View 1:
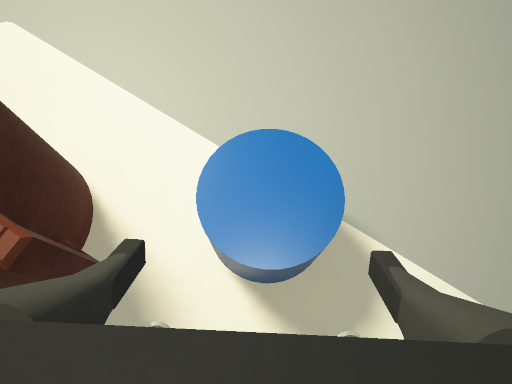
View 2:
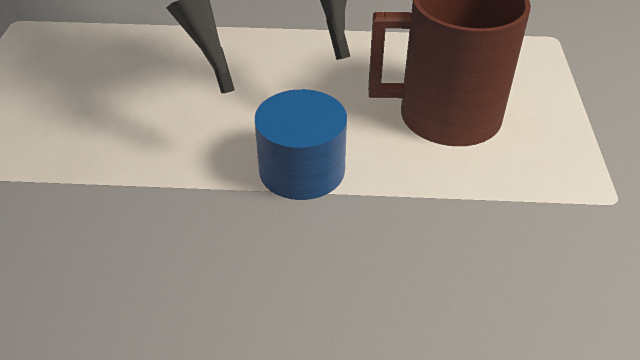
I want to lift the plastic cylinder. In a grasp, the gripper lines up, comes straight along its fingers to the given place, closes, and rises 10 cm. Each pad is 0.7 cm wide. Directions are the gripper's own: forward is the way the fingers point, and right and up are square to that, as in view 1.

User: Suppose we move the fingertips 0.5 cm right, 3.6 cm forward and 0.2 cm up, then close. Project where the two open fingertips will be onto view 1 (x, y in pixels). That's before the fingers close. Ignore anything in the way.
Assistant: (181, 217) and (360, 225)

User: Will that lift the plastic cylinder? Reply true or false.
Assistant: true

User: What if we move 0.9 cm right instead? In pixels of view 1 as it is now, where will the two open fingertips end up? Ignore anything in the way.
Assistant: (170, 253) and (394, 263)

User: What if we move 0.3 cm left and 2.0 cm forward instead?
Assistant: (151, 232) and (348, 241)

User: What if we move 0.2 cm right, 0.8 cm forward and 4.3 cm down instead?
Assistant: (159, 340) and (356, 350)

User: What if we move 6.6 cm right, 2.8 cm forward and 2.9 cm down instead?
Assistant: (309, 292) and (489, 300)

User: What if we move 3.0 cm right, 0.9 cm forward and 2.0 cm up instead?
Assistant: (231, 197) and (449, 207)

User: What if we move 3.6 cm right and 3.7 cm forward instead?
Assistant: (248, 222) and (426, 230)

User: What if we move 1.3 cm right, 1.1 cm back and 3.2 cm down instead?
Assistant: (176, 346) and (403, 358)

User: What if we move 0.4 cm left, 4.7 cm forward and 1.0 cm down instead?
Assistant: (166, 231) and (333, 238)
